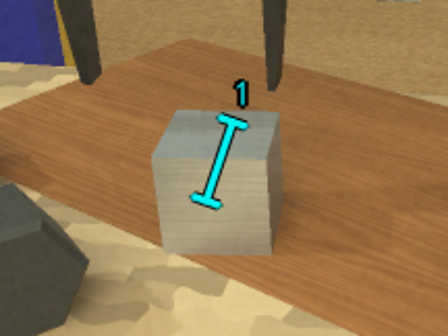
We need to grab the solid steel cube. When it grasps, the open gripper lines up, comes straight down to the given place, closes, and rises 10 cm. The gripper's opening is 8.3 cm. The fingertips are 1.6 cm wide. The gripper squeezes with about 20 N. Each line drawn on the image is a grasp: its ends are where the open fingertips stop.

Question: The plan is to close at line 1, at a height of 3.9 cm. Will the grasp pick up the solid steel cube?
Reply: Yes
